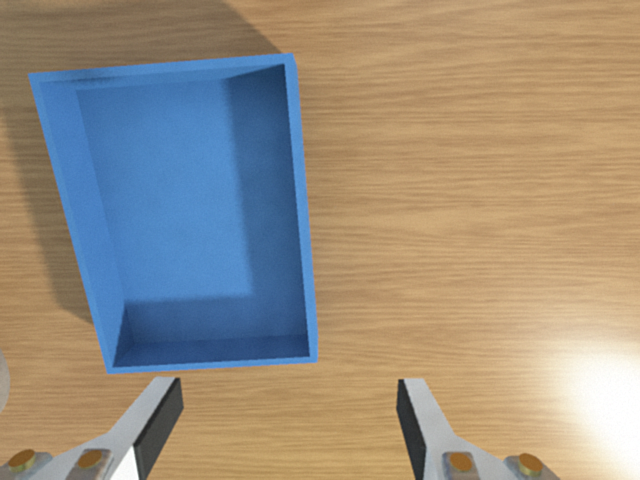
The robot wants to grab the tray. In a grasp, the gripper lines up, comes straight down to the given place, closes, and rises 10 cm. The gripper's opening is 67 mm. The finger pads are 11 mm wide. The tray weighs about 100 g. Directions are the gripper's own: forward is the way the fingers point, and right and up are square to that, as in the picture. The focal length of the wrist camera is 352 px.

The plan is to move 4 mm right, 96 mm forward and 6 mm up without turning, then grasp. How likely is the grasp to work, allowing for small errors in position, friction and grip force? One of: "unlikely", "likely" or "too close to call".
likely

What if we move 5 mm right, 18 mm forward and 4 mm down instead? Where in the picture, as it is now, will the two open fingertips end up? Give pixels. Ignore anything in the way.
(215, 368) and (398, 369)

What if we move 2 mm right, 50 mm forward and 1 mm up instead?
(229, 315) and (379, 316)

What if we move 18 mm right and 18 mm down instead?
(243, 440) and (449, 441)

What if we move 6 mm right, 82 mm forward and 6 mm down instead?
(253, 298) and (377, 299)

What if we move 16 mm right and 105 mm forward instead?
(276, 273) and (388, 273)

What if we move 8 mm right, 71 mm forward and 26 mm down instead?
(254, 343) and (382, 344)

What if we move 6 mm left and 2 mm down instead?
(163, 396) and (376, 398)

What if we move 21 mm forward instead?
(204, 353) and (385, 354)
